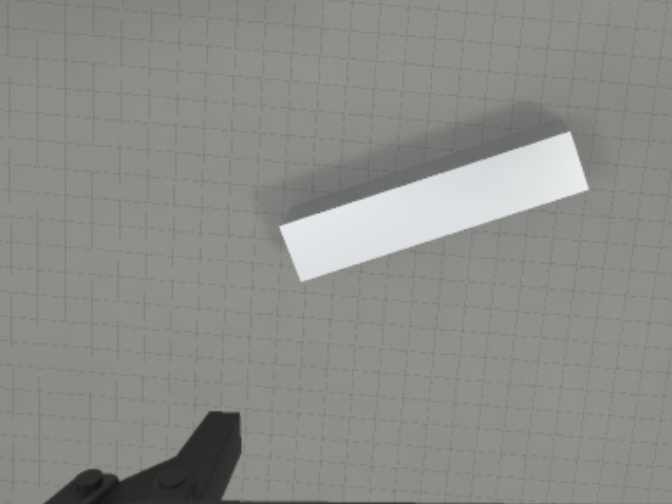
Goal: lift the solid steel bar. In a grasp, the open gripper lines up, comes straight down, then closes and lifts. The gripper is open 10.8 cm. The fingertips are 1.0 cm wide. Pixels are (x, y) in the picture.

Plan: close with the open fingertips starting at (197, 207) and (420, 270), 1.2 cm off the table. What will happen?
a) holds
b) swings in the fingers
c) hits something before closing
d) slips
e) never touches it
d
